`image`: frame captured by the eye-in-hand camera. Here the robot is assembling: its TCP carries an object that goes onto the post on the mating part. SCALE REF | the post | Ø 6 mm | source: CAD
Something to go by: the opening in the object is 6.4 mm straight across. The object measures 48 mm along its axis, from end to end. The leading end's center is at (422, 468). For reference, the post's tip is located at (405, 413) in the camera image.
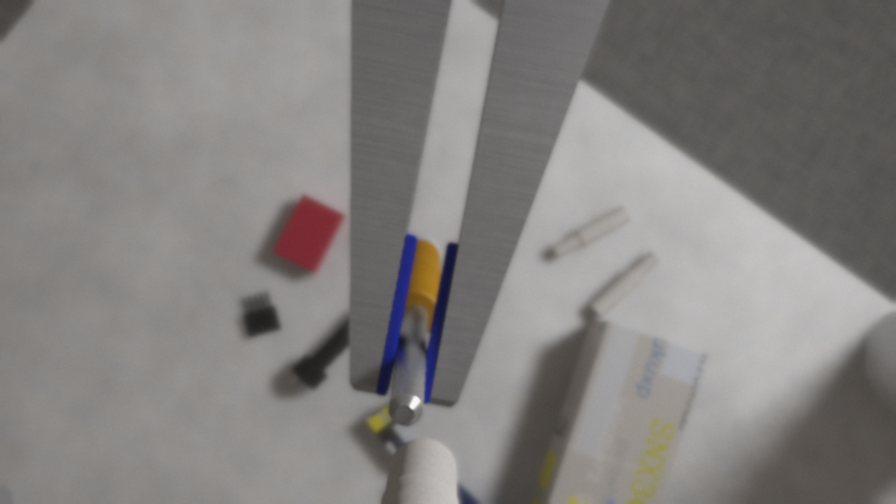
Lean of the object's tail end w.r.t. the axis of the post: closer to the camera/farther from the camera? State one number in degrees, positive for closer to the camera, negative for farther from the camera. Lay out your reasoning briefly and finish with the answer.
If it were straight, the object would be seen about 29° from end-on
It's seen about 29° from end-on
Its tail end leans 29 - 29 = 0°
Final answer: 0
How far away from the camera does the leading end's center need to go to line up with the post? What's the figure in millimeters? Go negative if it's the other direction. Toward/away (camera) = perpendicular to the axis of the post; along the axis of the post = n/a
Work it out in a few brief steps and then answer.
Leading end at (422, 468), post at (405, 413)
Gap along the axis ≈ 7.1 mm
Pushed straight on, it lands at (423, 446)
Its miss has a component of 31.7 px farther from the camera
Scale that way ≈ 5.47 px/mm
Offset = 31.7 / 5.47 = 5.8 mm
Final answer: -5.8
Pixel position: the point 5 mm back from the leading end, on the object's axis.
(421, 484)
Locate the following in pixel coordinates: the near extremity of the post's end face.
(405, 405)
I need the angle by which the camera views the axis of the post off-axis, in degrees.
26
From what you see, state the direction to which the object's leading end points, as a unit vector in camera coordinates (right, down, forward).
[0.01, -0.24, 0.97]
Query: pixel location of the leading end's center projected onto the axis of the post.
(403, 433)
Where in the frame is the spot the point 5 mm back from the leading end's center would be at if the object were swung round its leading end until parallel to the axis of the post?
(422, 485)
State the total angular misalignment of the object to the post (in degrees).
1
